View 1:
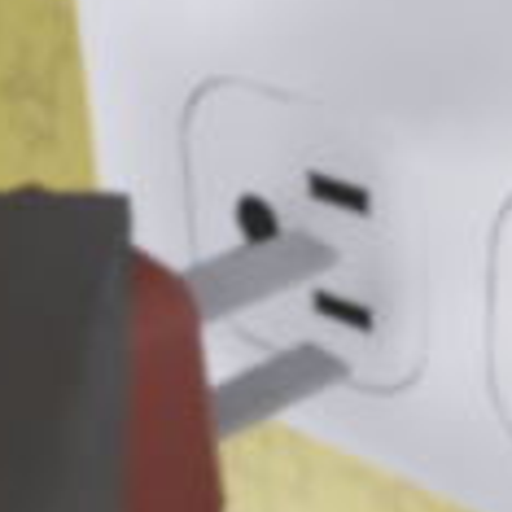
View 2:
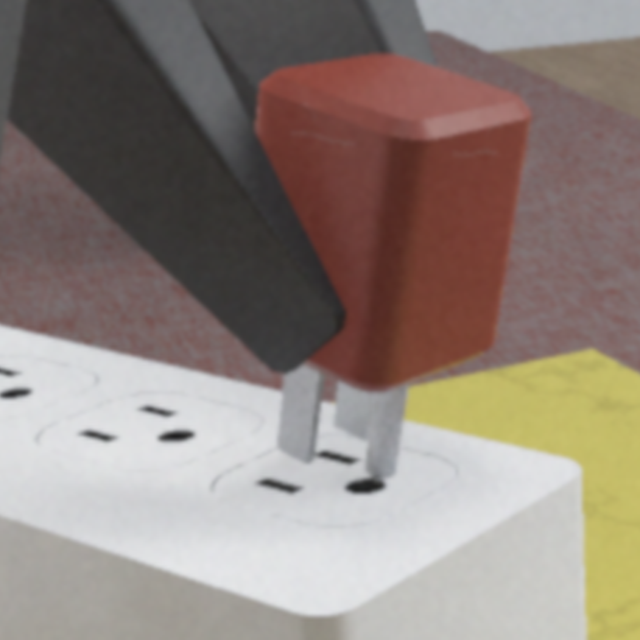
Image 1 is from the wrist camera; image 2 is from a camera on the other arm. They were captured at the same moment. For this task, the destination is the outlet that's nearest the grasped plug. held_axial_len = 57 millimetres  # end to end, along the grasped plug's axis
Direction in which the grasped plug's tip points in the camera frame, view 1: [0.75, -0.40, 0.53]
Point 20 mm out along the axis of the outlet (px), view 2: (325, 348)
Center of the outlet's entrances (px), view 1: (300, 238)
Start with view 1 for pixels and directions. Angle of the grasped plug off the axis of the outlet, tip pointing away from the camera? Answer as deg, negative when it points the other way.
-11
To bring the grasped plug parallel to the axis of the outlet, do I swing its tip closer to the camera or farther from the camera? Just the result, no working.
Farther
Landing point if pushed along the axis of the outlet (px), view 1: (306, 276)
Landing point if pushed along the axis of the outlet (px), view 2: (350, 468)
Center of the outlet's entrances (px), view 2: (334, 478)
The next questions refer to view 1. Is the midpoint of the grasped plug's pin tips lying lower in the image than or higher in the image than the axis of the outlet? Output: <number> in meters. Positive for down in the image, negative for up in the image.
+0.0036
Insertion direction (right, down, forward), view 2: [0.05, 0.95, 0.32]
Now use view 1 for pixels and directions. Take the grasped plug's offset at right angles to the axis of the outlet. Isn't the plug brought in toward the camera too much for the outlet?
No
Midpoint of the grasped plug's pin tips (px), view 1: (295, 282)
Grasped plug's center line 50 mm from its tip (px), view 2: (393, 132)
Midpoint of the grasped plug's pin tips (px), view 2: (349, 458)
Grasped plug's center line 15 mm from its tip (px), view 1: (167, 340)
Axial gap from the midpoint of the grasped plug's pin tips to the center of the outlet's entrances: 0.0017 m
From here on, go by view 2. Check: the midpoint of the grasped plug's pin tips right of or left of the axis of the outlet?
Right
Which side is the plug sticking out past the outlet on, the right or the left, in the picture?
right
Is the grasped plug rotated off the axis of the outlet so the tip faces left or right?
Left
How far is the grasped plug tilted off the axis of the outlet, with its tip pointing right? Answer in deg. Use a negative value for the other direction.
-10
